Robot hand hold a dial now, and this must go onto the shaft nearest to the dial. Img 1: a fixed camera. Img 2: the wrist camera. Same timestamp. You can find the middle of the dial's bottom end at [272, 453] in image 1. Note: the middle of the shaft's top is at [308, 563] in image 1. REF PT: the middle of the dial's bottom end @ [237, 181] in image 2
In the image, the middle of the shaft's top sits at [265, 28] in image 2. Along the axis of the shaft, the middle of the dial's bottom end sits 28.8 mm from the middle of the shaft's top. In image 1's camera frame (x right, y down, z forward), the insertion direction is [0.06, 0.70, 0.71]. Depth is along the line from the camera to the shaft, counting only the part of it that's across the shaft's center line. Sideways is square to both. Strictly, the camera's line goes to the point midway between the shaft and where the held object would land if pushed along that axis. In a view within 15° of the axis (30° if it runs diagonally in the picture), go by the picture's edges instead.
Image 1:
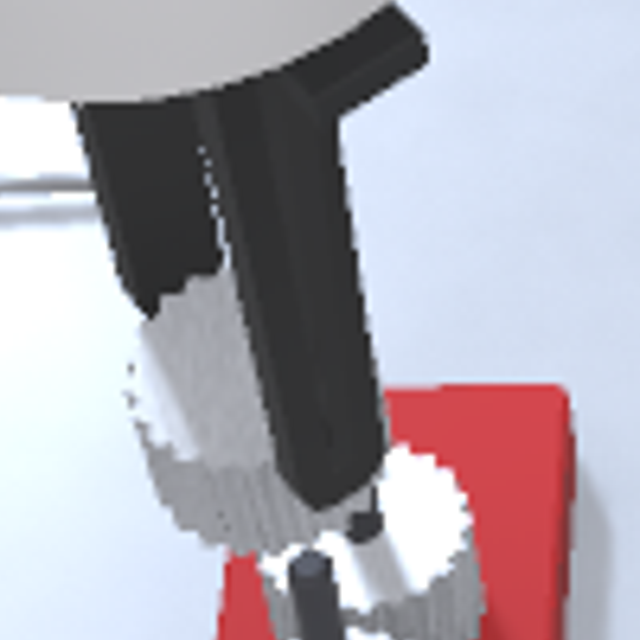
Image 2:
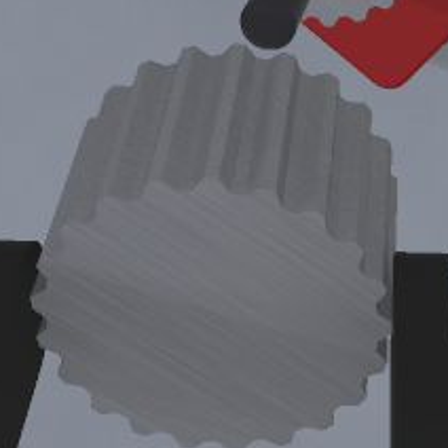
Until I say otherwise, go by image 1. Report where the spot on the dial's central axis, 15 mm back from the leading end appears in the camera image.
[255, 391]
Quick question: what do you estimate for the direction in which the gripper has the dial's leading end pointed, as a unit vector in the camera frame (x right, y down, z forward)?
[0.06, 0.59, 0.80]
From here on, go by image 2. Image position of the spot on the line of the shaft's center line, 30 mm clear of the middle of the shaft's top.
[204, 157]
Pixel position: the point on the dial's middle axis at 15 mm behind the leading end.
[219, 278]
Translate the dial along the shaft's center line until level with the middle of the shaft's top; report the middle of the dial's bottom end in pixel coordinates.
[291, 55]
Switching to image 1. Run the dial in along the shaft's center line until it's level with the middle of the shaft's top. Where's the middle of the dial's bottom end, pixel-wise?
[301, 588]
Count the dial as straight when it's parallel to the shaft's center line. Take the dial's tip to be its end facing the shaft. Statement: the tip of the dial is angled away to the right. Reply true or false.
true
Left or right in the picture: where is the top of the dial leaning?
Left
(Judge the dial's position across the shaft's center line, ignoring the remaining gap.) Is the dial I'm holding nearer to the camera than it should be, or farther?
It's nearer than it should be.
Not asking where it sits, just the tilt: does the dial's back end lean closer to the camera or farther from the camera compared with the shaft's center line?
closer
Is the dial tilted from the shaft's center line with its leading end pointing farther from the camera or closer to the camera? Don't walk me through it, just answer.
farther
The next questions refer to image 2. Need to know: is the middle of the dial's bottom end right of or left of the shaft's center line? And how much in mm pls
4.0 mm right
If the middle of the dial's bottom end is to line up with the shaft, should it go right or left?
left
